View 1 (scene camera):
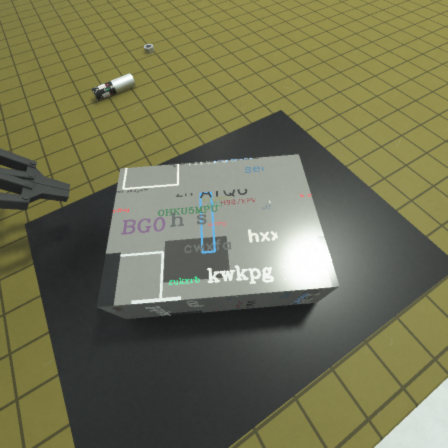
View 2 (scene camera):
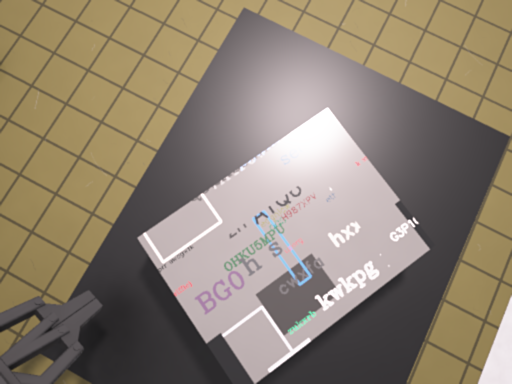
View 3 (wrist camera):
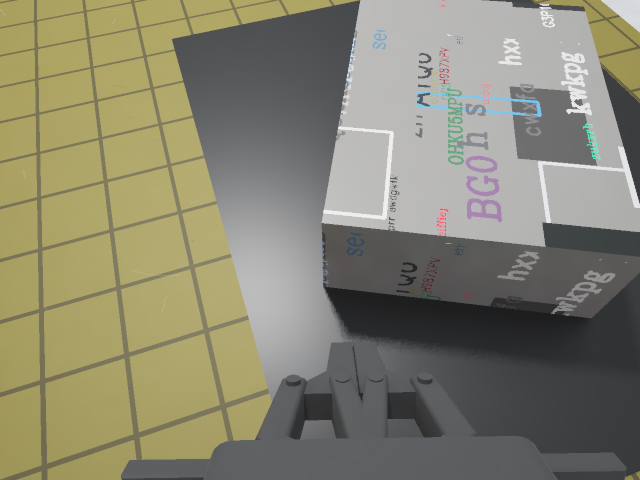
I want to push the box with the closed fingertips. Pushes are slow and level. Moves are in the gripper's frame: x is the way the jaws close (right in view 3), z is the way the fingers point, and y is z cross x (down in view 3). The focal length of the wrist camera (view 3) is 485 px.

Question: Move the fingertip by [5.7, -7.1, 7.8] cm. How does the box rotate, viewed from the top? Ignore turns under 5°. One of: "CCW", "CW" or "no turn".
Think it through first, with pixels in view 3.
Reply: The push goes from [352, 353] to [457, 145].
In view 3, it goes mostly up.
The center of mass is at [462, 136]. Projected to the push's height, it's at [471, 108].
The push's line passes through the center of mass.
Pushing up, through the center of mass, slides it with almost no turn.
Answer: no turn

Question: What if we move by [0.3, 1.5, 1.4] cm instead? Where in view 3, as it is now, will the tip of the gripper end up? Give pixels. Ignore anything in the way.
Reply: [358, 370]

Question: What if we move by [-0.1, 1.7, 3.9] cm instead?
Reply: [345, 346]

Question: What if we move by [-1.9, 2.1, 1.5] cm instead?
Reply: [303, 383]

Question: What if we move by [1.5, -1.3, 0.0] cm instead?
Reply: [394, 320]

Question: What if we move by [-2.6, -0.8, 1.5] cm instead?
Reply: [284, 318]

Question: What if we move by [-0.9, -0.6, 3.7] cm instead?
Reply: [327, 302]
